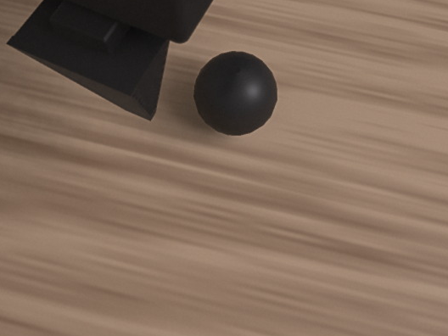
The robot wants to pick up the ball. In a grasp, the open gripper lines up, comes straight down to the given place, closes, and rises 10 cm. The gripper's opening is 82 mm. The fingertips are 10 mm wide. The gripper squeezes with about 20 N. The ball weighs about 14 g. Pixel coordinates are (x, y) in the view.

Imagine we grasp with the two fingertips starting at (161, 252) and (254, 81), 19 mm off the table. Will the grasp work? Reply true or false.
false
